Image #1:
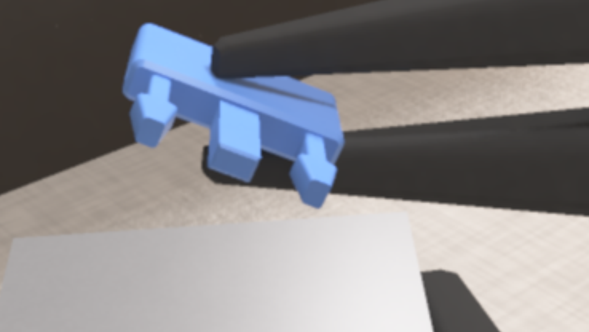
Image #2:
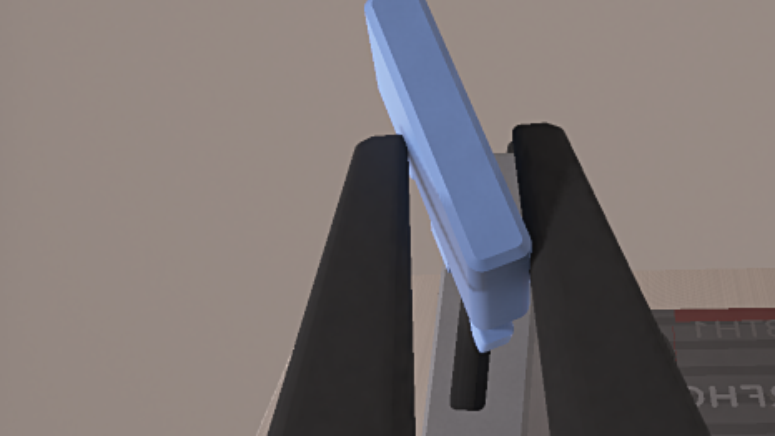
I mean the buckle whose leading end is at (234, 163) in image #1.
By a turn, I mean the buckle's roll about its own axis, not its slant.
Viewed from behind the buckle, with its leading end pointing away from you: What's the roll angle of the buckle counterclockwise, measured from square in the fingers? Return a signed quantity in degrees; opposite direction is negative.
+17
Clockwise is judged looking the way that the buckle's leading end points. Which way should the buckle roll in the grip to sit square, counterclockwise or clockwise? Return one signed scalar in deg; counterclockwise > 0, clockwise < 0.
-17
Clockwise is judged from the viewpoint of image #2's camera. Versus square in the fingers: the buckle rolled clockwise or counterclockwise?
counterclockwise
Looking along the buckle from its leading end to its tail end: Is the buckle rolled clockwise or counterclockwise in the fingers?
clockwise
